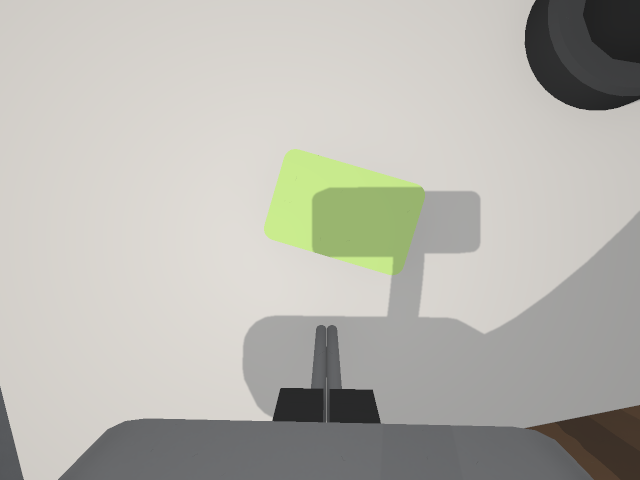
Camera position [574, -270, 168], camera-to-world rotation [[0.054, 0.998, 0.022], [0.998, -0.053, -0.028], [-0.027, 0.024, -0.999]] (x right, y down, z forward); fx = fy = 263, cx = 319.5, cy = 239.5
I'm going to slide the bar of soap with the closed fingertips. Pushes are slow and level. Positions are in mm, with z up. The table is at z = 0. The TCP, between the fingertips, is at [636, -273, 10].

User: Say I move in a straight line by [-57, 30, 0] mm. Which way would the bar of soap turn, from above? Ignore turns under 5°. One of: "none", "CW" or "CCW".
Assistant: CCW

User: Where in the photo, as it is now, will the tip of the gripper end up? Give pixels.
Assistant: [371, 239]

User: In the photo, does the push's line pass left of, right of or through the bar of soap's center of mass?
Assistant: Right of it

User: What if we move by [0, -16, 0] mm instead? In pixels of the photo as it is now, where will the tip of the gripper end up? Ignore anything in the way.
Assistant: [300, 337]
